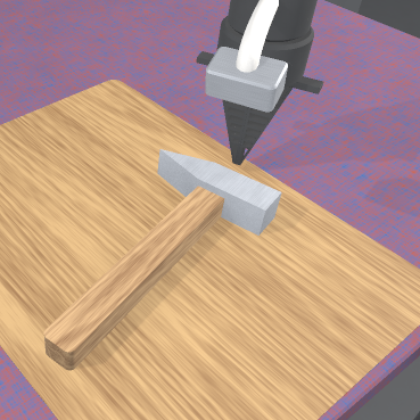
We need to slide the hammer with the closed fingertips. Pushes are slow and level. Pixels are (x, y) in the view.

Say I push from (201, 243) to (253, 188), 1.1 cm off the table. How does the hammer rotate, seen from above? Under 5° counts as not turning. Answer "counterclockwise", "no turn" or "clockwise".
counterclockwise
